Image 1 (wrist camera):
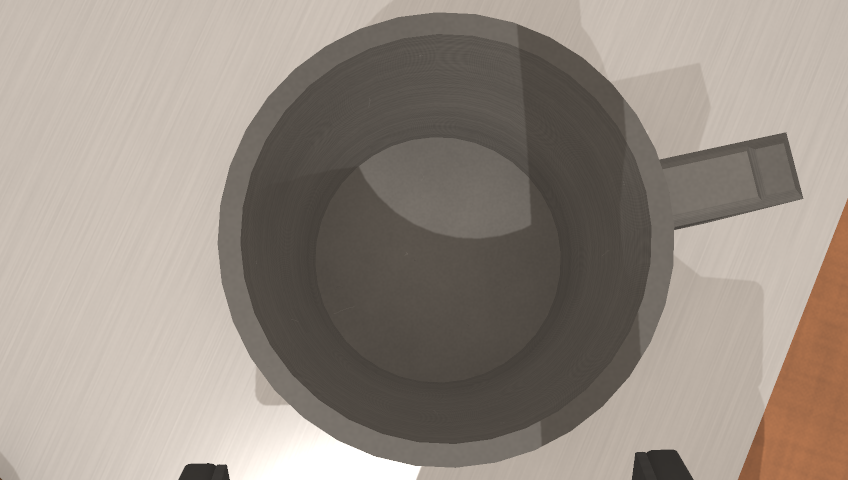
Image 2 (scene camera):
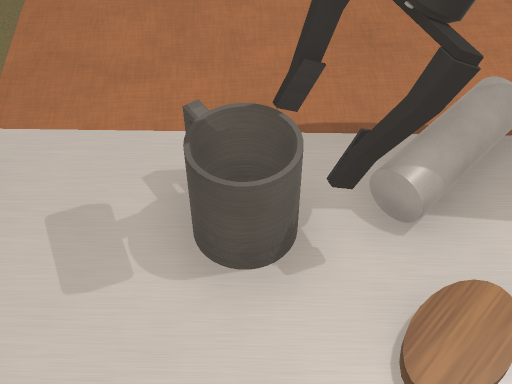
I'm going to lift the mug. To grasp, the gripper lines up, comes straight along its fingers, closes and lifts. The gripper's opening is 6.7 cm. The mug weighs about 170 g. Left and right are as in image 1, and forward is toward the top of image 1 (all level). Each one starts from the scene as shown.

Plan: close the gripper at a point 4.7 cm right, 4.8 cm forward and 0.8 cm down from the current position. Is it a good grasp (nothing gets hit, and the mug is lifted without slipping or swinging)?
Yes

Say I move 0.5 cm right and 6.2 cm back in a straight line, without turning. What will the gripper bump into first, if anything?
Nothing

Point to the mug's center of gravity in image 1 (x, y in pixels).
(468, 245)
